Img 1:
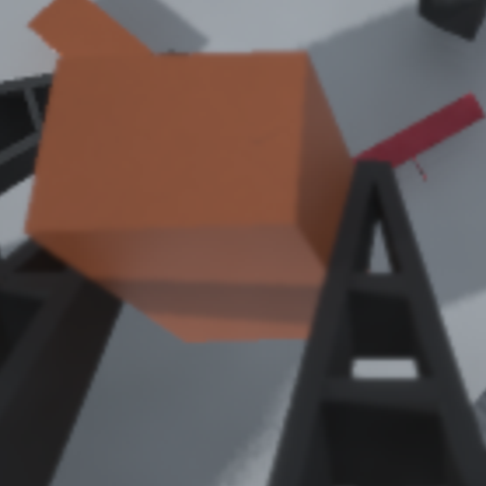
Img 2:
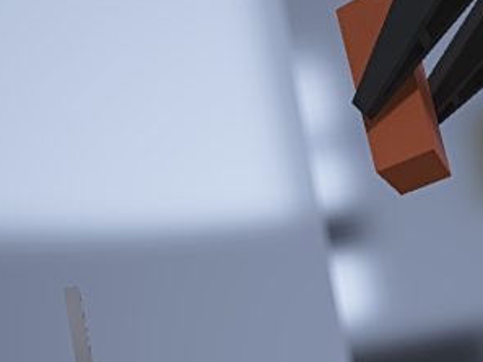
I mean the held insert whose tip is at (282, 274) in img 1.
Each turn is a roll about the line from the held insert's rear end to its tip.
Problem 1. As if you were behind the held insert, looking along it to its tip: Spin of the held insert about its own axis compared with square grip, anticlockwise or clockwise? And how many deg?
anticlockwise, 2°
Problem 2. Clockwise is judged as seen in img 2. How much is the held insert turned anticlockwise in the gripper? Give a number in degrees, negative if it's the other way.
-2
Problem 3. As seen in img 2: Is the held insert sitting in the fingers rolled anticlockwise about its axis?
no
